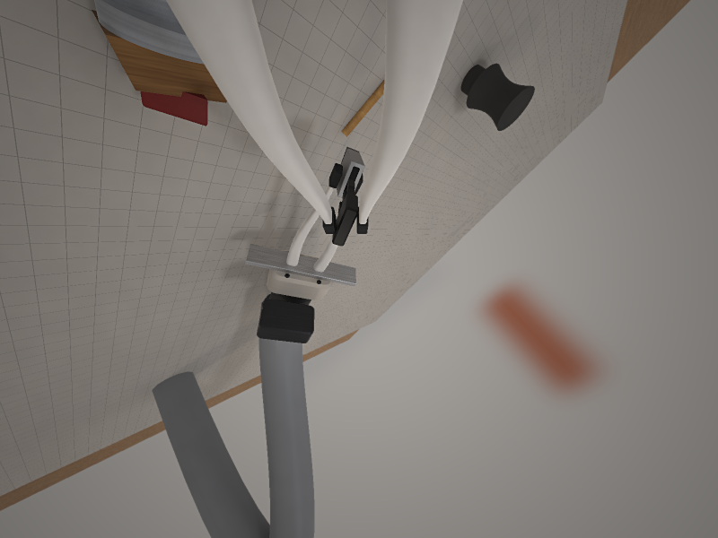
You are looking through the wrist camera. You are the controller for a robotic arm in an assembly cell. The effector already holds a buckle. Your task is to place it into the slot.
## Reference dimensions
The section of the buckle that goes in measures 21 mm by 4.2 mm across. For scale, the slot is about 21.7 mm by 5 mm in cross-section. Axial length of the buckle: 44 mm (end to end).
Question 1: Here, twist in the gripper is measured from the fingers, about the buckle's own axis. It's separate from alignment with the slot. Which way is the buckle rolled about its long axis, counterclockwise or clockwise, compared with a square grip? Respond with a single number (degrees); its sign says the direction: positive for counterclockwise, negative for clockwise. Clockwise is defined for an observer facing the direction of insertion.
-22

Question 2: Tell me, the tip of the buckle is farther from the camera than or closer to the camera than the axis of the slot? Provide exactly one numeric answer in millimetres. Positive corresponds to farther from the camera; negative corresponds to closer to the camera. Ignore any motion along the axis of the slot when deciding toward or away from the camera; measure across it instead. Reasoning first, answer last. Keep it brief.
Tip at (346, 192), slot at (351, 181)
Gap along the axis ≈ 11.7 mm
Pushed straight in, it lands at (345, 185)
Its miss has a component of 2.1 px farther from the camera
Scale that way ≈ 1.38 px/mm
Offset = 2.1 / 1.38 = 1.5 mm
Answer: 1.5

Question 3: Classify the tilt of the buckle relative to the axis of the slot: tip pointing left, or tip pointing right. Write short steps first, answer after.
Tip at (346, 192)
30 mm back along its center line: (345, 215)
If it were straight, that would be at (351, 215)
The difference has a component of 6.2 px left
At about 1.72 px/mm, that's 6.2 / 1.72 = 3.6 mm
Its back end leans asin(3.6 / 30) = 7° that way, so its tip points right
Answer: Right

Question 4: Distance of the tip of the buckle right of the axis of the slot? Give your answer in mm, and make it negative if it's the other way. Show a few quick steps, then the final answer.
Tip at (346, 192), slot at (351, 181)
Gap along the axis ≈ 11.7 mm
Pushed straight in, it lands at (345, 185)
Its miss has a component of 6.6 px left
Scale that way ≈ 1.44 px/mm
Offset = 6.6 / 1.44 = 4.6 mm
Answer: -4.6

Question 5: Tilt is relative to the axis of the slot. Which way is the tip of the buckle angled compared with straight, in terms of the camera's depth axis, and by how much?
Away from the camera, 2°

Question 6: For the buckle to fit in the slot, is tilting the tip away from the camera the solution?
No
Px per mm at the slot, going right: 1.4
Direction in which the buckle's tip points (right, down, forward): [-0.01, -0.65, 0.76]
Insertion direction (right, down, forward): [-0.13, -0.65, 0.75]
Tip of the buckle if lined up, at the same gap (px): (352, 189)
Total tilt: 7 degrees
